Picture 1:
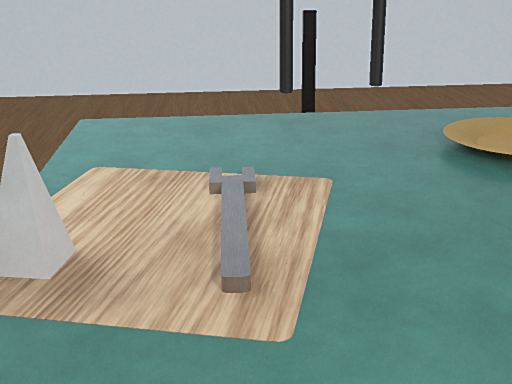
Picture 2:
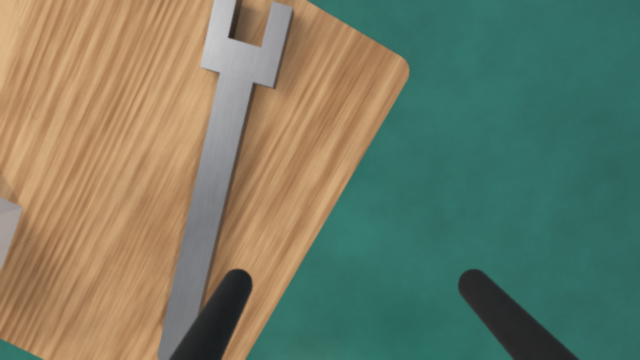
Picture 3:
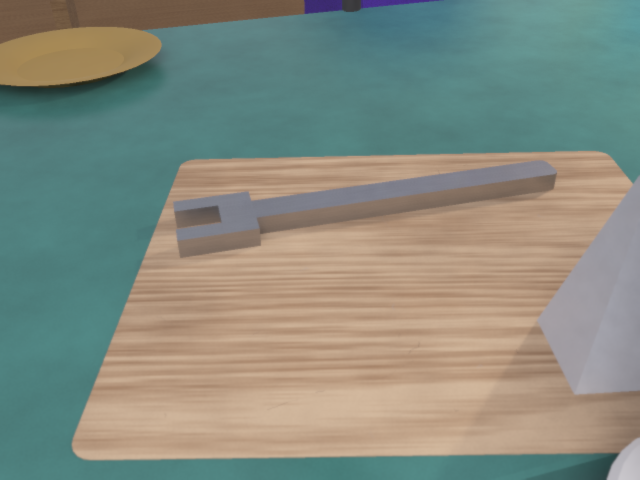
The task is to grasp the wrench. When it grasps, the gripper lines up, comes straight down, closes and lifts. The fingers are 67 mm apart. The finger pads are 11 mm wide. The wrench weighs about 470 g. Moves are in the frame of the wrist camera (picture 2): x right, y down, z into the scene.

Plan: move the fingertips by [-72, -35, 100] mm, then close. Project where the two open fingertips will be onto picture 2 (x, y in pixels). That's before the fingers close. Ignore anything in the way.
[169, 177] and [276, 177]

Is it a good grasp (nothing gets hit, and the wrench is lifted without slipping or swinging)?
Yes.
